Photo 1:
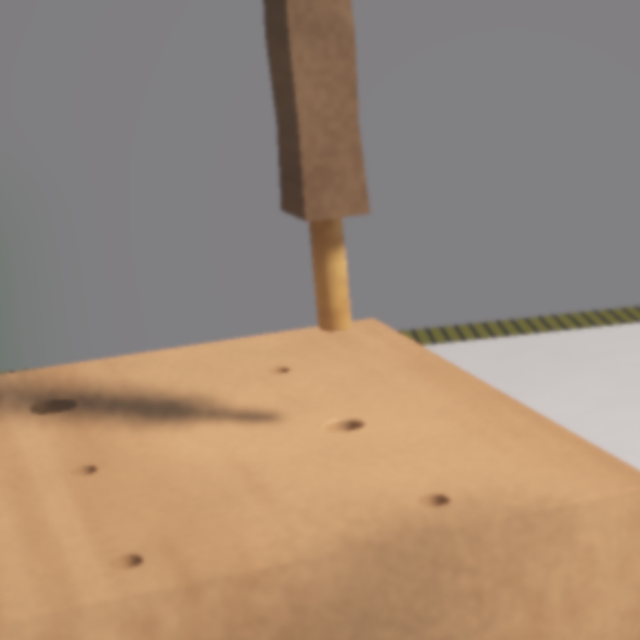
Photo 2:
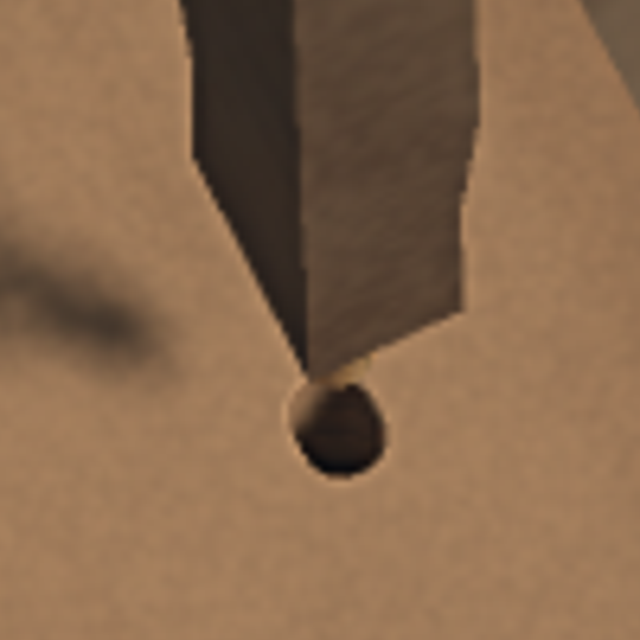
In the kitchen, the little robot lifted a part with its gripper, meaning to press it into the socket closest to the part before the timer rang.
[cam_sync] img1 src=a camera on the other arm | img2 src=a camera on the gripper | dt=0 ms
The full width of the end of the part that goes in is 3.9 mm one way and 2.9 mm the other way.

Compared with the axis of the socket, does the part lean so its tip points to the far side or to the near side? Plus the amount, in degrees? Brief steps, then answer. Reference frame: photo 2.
If it were straight, the part would be seen about 20° from end-on
It's seen about 20° from end-on
Its tail end leans 20 - 20 = 0°
Final answer: 0°
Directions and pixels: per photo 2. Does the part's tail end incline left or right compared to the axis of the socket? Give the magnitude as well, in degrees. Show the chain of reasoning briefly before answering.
Tip at [330, 340]
20 mm back along its center line: [325, 128]
If it were straight, that would be at [323, 125]
The difference has a component of 1.8 px right
At about 31.01 px/mm, that's 1.8 / 31.01 = 0.1 mm
Its tail end leans asin(0.1 / 20) = 0° that way
Final answer: 0°
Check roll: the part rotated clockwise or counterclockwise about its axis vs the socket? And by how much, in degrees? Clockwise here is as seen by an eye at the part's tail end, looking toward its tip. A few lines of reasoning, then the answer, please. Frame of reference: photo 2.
Across its tip, its midline runs from [296, 356] to [364, 324]
Matched to the socket, that would run from [296, 356] to [364, 324]
So it's rolled about 0°
Final answer: 0°
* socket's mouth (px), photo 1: [344, 424]
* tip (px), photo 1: [334, 327]
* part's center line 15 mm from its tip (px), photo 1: [320, 169]
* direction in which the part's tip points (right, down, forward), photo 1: [0.07, 0.99, 0.15]
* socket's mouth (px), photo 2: [335, 424]
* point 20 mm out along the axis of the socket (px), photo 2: [329, 237]
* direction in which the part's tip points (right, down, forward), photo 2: [-0.01, 0.19, 0.98]
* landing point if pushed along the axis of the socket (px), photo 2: [333, 422]
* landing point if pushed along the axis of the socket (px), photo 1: [343, 424]
